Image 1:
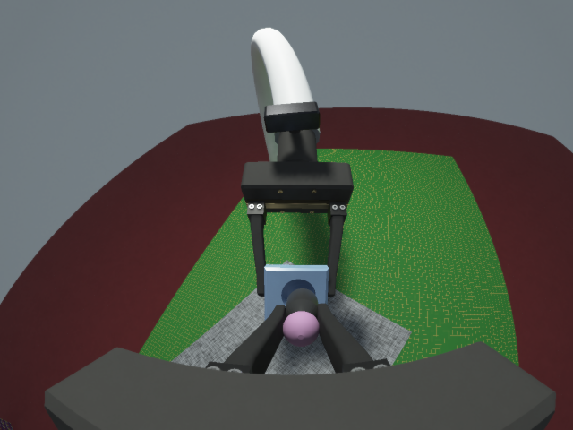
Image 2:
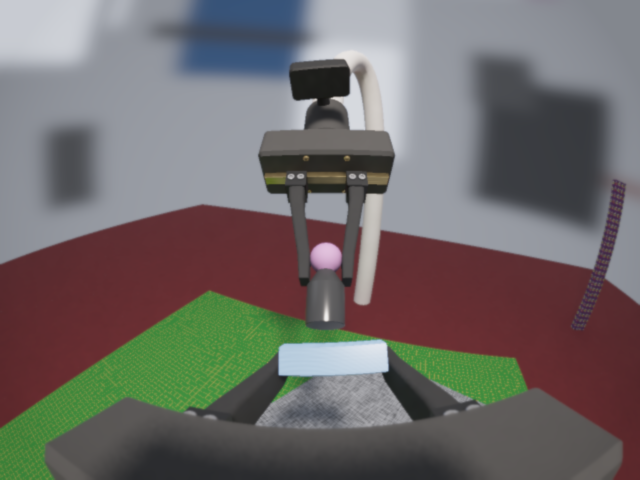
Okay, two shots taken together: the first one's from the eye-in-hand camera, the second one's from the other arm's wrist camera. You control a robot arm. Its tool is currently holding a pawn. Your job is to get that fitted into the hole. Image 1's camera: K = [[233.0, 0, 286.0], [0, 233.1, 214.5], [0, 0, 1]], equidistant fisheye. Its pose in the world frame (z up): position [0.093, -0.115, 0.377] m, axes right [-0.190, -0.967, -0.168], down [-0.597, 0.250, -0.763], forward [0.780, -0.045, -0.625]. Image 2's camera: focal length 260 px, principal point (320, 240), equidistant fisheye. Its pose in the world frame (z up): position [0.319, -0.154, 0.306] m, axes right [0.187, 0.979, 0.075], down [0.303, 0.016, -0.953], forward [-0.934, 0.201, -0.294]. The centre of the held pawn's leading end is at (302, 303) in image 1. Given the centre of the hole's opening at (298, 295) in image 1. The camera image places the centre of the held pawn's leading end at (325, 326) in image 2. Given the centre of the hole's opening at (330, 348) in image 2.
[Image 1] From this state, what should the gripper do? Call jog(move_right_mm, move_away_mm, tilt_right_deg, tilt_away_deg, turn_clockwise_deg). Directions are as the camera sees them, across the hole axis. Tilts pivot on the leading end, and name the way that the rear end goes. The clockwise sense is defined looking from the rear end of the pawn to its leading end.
jog(-2.9, -2.1, 2, -1, 0)
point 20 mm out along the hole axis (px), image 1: (298, 302)
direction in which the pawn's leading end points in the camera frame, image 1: [0.08, 0.03, 1.00]
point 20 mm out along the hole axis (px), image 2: (329, 317)
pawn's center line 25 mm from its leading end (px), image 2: (325, 289)
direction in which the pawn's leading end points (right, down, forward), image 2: [-0.02, 0.85, -0.53]
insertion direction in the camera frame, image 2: [0.02, 0.86, -0.51]
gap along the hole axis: 0.0146 m
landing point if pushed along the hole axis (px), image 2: (325, 348)
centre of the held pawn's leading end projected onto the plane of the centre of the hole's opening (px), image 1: (301, 297)
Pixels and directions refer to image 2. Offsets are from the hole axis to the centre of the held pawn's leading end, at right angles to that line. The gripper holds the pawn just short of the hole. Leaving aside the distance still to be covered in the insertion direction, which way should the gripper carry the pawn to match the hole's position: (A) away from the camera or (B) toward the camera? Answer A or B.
B
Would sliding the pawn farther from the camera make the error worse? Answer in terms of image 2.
Yes
